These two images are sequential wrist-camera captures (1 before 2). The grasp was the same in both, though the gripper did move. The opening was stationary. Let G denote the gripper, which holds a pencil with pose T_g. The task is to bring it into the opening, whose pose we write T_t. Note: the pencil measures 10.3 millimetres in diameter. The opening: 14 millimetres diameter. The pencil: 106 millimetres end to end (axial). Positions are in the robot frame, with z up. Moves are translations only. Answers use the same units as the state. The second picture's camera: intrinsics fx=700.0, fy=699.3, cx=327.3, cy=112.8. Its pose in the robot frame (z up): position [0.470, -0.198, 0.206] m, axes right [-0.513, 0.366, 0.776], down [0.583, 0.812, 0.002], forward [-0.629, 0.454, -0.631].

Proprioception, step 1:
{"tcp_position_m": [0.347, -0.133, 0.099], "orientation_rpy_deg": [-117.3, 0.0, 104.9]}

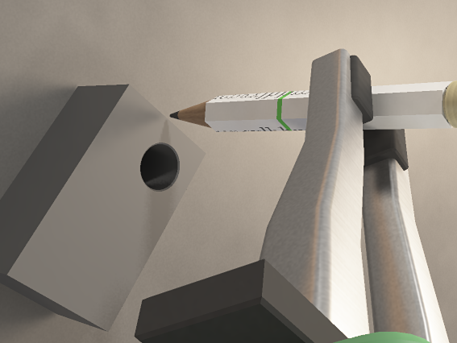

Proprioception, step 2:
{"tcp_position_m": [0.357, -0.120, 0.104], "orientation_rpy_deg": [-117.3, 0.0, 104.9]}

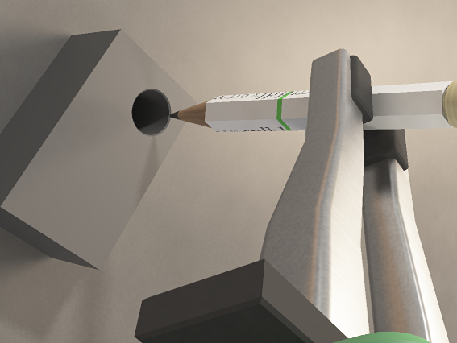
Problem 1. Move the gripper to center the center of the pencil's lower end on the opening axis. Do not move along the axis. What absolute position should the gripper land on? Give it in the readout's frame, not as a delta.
[0.358, -0.122, 0.104]

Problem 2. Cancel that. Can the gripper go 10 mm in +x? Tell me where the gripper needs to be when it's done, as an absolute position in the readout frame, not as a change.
[0.367, -0.120, 0.104]
